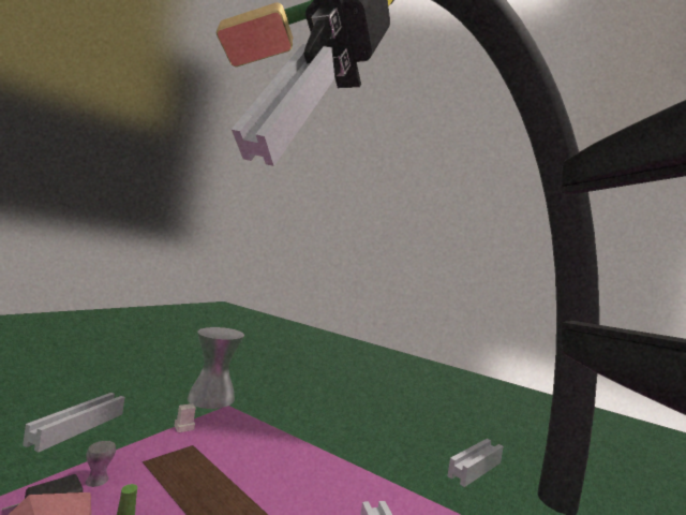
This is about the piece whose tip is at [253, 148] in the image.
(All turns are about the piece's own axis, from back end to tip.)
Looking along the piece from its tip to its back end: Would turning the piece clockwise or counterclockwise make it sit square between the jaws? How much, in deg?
10° counterclockwise
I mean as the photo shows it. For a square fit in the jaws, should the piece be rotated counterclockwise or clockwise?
Counterclockwise
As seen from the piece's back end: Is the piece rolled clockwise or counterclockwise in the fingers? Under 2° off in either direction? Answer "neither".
Counterclockwise
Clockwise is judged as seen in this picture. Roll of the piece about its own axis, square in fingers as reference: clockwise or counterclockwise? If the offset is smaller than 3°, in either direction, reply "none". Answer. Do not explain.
Clockwise
